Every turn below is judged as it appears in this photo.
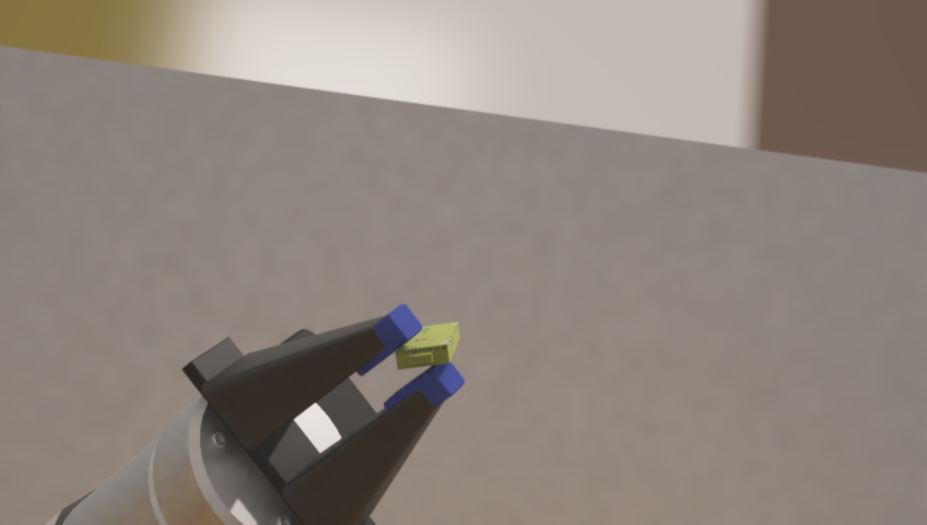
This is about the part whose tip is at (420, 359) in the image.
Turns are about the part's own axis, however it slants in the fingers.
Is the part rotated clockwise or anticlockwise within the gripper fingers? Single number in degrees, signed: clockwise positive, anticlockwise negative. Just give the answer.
30

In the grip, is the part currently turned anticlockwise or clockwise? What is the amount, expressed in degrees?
clockwise, 30 degrees
